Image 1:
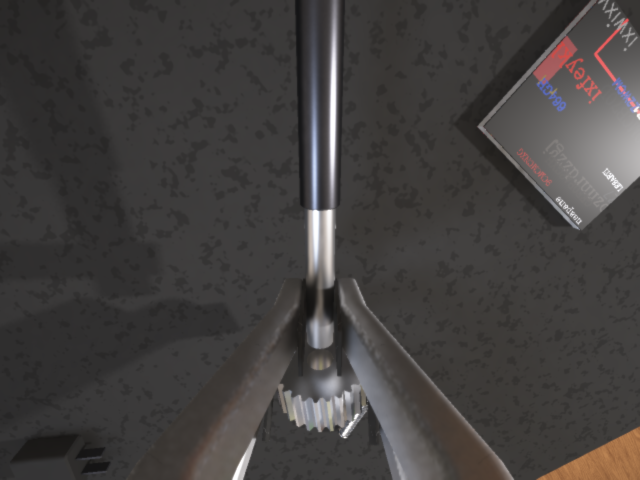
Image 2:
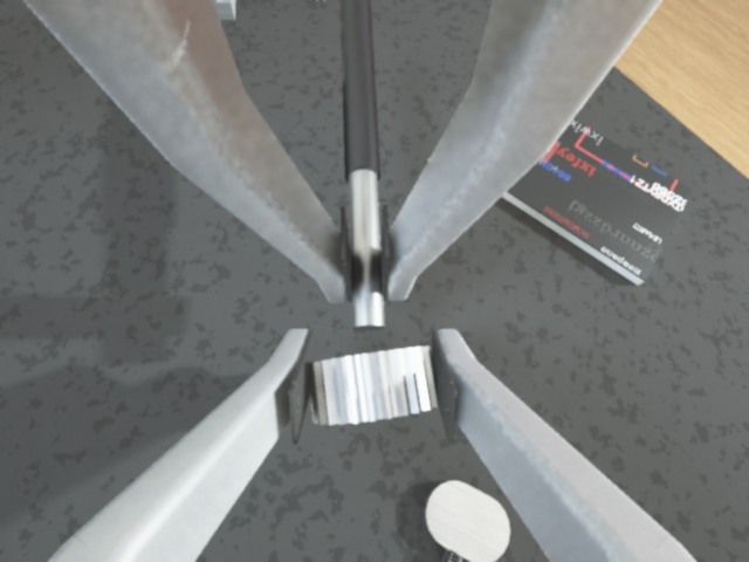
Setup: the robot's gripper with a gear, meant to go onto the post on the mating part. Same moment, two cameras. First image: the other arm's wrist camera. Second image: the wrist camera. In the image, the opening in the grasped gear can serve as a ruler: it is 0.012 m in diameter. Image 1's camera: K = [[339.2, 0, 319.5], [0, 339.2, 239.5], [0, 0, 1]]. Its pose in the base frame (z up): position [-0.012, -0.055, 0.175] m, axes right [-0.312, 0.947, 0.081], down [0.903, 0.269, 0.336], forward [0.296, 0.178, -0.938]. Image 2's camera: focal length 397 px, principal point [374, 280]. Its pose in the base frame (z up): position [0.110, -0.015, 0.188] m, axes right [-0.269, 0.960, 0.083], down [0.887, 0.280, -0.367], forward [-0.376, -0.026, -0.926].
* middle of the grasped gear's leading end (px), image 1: [319, 359]
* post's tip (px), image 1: [319, 339]
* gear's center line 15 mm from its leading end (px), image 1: [323, 381]
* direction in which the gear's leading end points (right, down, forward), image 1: [-0.10, -0.87, -0.48]
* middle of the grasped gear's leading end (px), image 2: [370, 355]
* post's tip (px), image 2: [368, 327]
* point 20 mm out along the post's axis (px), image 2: [371, 385]
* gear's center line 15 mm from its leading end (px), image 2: [376, 399]
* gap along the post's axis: 10.0 mm
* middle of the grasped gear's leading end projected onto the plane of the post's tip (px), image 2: [368, 327]
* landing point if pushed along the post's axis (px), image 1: [319, 341]

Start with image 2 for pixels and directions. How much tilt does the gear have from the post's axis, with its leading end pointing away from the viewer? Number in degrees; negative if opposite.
-5.2

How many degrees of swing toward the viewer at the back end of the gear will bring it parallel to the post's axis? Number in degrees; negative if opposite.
5.2

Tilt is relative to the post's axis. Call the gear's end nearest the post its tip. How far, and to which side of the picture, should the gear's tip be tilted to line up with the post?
5.5° to the right

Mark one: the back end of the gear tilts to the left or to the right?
right

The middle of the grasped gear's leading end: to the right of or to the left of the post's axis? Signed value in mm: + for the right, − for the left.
0.0
